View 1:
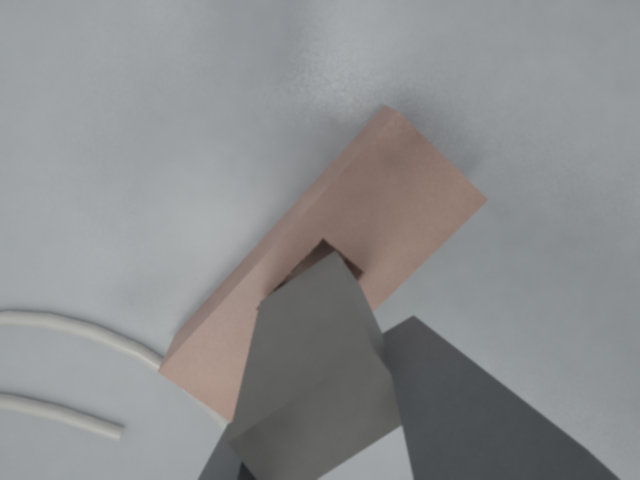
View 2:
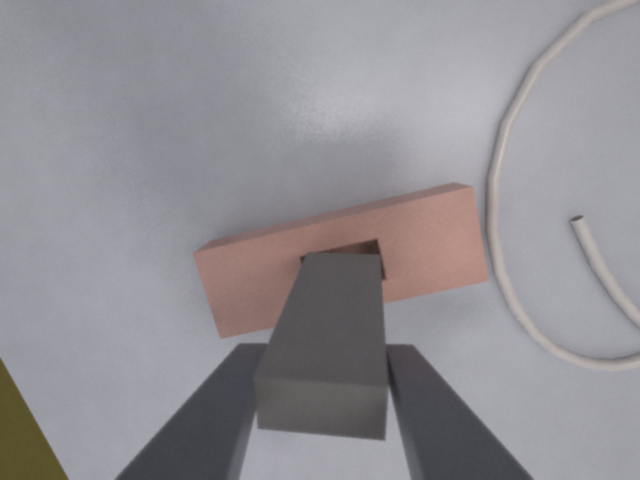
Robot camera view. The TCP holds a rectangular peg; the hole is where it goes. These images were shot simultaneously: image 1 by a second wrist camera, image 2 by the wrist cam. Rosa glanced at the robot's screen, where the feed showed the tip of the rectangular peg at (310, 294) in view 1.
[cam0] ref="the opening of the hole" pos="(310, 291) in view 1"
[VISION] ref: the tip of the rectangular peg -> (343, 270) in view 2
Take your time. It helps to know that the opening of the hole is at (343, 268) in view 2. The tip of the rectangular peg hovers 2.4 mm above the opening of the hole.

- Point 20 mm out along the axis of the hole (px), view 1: (311, 321)
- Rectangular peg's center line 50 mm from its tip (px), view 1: (316, 359)
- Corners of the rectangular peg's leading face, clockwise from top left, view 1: (260, 301), (335, 250), (361, 286), (286, 336)
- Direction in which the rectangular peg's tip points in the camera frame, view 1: [-0.04, -0.18, 0.98]
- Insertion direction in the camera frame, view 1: [-0.04, -0.33, 0.94]
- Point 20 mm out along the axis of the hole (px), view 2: (344, 283)
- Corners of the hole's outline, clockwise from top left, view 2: (300, 257), (377, 239), (385, 279), (311, 295)
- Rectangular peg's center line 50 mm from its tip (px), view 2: (331, 339)
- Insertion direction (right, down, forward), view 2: [0.03, -0.21, 0.98]
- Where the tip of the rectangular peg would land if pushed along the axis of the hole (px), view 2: (342, 268)
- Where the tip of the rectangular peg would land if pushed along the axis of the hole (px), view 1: (310, 290)
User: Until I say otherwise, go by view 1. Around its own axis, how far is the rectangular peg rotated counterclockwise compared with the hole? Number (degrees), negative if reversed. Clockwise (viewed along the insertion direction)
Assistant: -14
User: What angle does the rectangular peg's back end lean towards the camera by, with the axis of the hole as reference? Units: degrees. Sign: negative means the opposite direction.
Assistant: 9
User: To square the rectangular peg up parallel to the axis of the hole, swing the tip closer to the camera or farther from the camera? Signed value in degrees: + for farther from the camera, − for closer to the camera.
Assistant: -9
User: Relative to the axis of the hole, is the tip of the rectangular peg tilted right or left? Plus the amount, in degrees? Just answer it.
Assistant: Left, 1 deg
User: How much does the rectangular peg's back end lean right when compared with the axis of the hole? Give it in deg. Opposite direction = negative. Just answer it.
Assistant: 1
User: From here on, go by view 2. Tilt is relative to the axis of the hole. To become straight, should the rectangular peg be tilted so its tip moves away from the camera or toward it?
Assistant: It should be tilted so its tip moves away from the camera.
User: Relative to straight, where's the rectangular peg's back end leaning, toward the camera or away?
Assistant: It's leaning away from the camera.
